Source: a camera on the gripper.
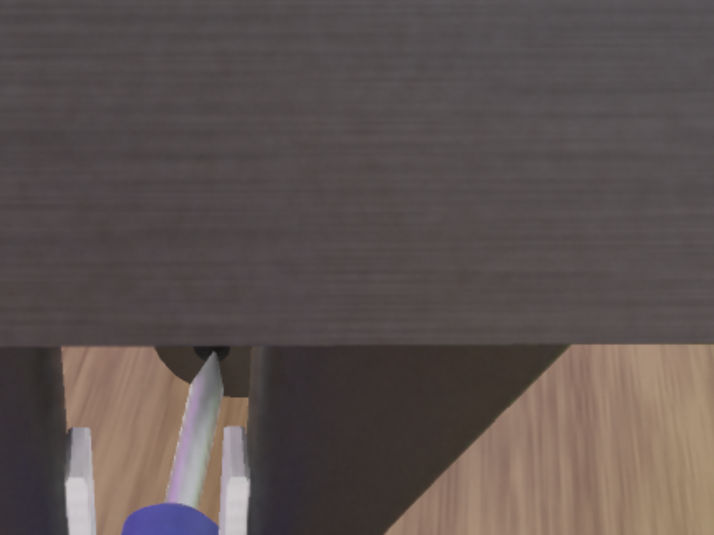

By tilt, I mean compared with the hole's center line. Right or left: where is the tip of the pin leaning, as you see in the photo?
left
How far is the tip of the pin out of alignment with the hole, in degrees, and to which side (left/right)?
2 degrees, left
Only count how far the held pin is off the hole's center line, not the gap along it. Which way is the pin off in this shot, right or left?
It's off to the right.
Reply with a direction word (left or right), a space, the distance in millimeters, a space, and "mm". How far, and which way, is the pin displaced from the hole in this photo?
right 0.6 mm
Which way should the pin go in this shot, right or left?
It should go left.
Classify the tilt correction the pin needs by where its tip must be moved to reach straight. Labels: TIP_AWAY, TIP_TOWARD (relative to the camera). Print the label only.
TIP_AWAY
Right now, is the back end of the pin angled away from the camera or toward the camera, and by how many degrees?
Away from the camera, 6 degrees
